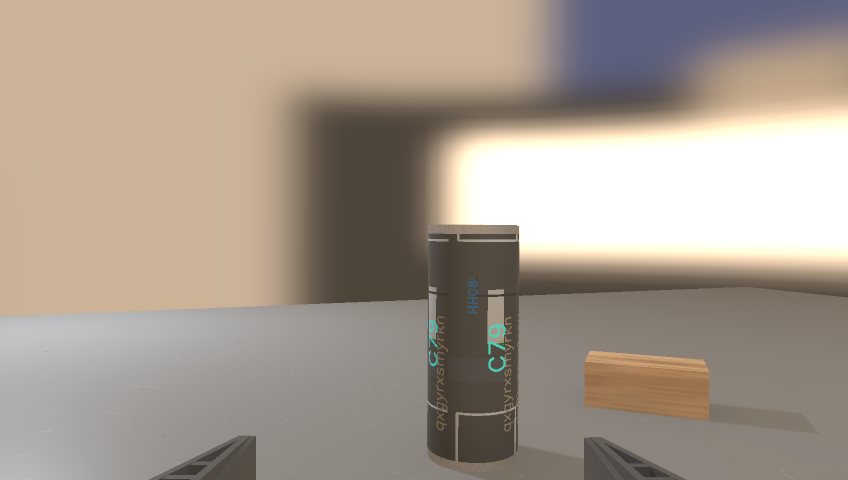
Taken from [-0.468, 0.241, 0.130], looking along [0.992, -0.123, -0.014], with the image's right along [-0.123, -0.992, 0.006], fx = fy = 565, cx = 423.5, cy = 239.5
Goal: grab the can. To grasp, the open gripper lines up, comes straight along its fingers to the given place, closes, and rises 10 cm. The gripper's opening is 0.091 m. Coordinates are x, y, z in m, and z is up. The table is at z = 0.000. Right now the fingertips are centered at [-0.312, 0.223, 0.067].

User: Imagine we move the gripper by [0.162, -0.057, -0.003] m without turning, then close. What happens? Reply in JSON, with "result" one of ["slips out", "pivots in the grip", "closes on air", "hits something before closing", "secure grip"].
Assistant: {"result": "secure grip"}
